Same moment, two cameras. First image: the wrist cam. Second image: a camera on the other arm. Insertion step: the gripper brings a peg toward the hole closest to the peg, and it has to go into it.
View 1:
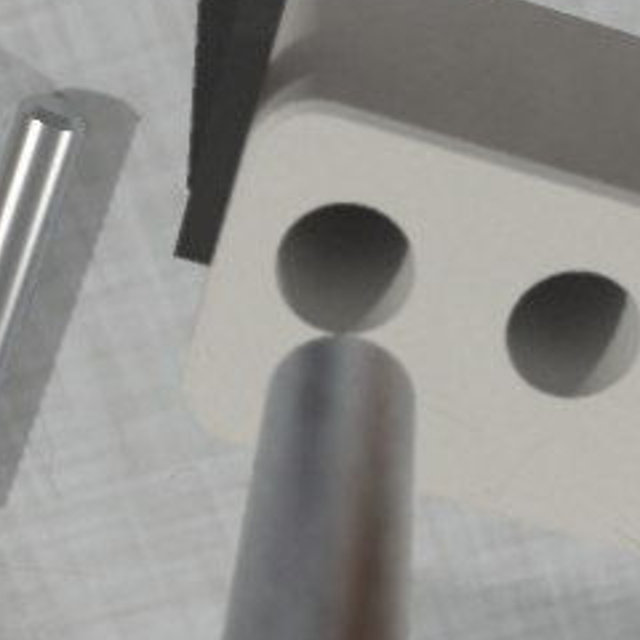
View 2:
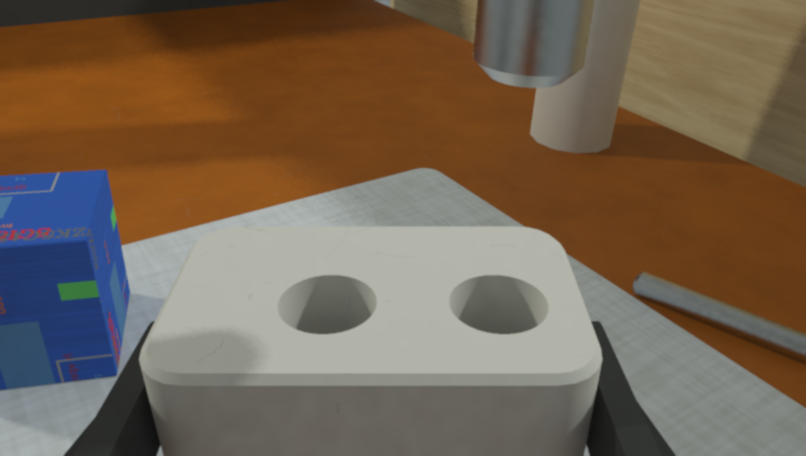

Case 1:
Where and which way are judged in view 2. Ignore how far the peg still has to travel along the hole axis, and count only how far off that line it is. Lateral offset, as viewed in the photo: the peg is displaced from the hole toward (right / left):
Right
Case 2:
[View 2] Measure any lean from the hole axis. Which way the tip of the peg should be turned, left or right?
It should be turned to the right.
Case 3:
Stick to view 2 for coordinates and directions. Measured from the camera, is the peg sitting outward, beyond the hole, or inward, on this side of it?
Inward
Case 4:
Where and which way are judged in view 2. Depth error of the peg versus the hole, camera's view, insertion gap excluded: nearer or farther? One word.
nearer
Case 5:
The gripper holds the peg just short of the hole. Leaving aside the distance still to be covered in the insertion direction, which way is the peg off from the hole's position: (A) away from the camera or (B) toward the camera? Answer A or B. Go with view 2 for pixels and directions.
B
